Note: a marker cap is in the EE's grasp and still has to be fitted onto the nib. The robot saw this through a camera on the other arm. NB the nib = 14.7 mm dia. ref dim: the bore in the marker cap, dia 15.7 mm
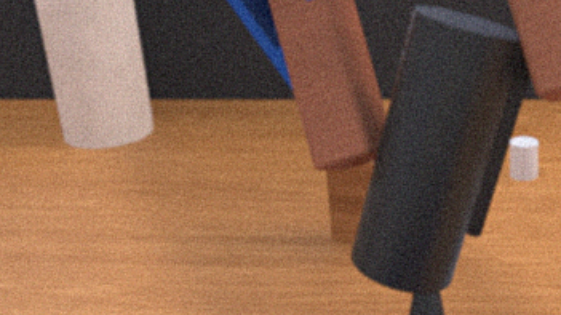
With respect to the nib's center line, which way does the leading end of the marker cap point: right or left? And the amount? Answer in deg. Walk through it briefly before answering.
Leading end at [401, 267]
30 mm back along its center line: [448, 100]
If it were straight, that would be at [400, 89]
The difference has a component of 47.9 px right
At about 6.27 px/mm, that's 47.9 / 6.27 = 7.6 mm
Its back end leans asin(7.6 / 30) = 15° that way, so its leading end points left
Answer: 15° left

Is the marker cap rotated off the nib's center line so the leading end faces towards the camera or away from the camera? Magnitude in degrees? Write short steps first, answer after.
If it were straight, the marker cap would be seen about 72° from end-on
It's seen about 64° from end-on
Its back end leans 72 - 64 = 8° towards the camera, so its leading end points away from the camera
Answer: 8° away

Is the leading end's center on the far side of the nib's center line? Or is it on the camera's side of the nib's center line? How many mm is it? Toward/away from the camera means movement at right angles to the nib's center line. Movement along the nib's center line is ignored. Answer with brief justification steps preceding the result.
Leading end at [401, 267], nib at [426, 289]
Gap along the axis ≈ 2.6 mm
Pushed straight on, it lands at [401, 282]
Its miss has a component of 7.3 px away from the camera
Scale that way ≈ 2.04 px/mm
Offset = 7.3 / 2.04 = 3.6 mm
Answer: 3.6 mm to the far side
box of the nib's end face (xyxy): [413, 284, 439, 294]
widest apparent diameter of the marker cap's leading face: 104 px
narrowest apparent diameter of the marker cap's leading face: 46 px
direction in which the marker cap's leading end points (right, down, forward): [-0.26, 0.92, 0.30]
